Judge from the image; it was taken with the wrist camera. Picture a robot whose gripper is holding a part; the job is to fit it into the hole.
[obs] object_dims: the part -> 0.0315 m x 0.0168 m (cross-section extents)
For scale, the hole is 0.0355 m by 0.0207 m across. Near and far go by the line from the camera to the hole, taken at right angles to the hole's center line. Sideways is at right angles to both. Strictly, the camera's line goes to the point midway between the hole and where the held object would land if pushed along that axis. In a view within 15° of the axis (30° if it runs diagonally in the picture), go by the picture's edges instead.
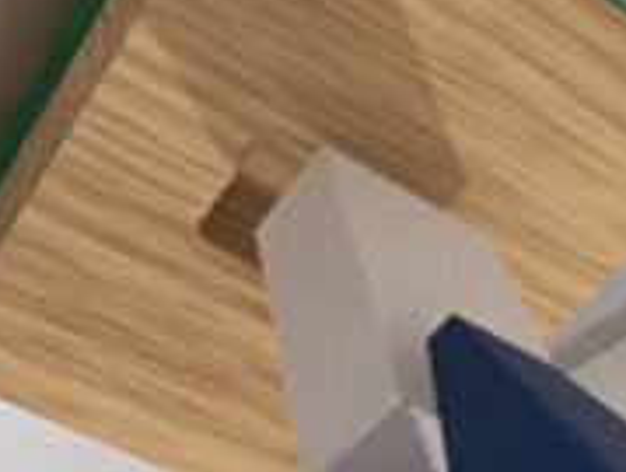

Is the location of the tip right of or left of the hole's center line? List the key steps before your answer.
Tip at (373, 234), hole at (324, 240)
Gap along the axis ≈ 6.5 mm
Pushed straight in, it lands at (365, 212)
Its miss has a component of 47.9 px right
Scale that way ≈ 6.76 px/mm
Offset = 47.9 / 6.76 = 7.1 mm
Answer: Right
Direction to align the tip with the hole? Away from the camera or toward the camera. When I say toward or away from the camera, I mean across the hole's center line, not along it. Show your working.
Tip at (373, 234), hole at (324, 240)
Gap along the axis ≈ 6.5 mm
Pushed straight in, it lands at (365, 212)
Its miss has a component of 13.8 px toward the camera
Scale that way ≈ 5.44 px/mm
Offset = 13.8 / 5.44 = 2.5 mm
Answer: Away
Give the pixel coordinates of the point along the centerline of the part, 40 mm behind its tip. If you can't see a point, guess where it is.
(432, 412)
